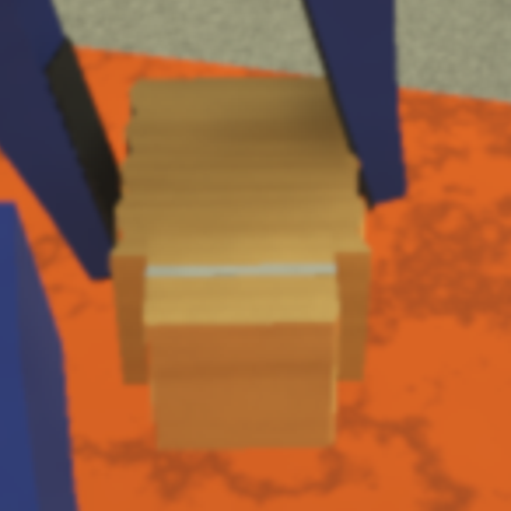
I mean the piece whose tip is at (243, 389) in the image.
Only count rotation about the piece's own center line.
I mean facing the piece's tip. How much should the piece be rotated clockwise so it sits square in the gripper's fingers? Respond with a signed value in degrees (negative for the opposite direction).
-18

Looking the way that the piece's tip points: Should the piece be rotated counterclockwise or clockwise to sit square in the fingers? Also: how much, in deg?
18° clockwise

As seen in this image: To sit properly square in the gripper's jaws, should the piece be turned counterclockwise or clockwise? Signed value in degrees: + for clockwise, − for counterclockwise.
-18

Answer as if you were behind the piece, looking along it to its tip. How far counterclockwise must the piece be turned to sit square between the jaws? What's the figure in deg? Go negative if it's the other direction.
-18
